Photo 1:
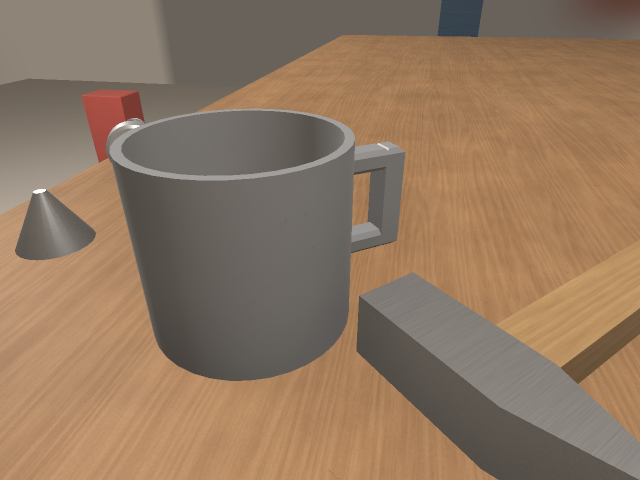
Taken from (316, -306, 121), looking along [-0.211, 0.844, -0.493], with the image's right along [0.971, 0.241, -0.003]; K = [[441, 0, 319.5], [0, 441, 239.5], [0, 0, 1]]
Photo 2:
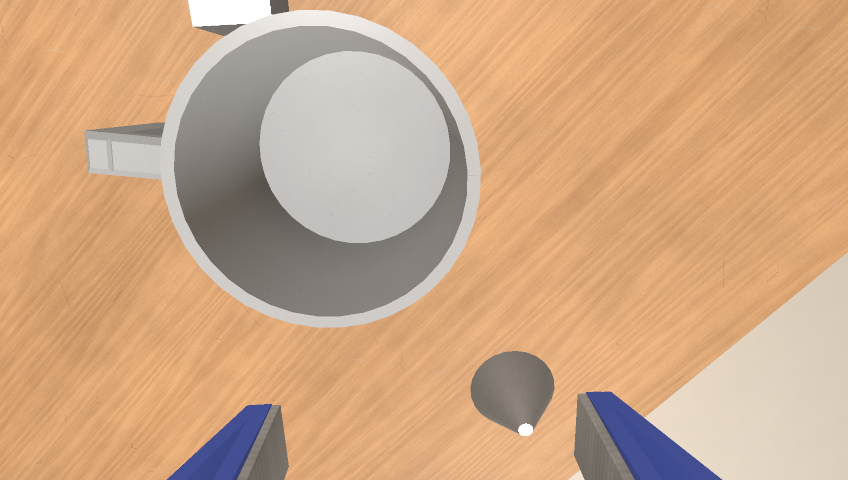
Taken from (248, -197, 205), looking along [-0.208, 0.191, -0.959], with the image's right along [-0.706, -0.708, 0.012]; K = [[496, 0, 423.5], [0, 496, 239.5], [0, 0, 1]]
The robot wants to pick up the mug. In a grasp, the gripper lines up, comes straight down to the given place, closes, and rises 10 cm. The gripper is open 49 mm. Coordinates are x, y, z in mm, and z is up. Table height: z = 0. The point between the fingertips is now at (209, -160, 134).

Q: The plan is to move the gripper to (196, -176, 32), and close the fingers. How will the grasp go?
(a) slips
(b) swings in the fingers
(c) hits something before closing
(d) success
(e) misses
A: c

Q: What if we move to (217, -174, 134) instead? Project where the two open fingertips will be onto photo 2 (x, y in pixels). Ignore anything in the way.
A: (305, 351) and (610, 339)

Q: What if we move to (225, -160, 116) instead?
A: (247, 326) and (494, 316)
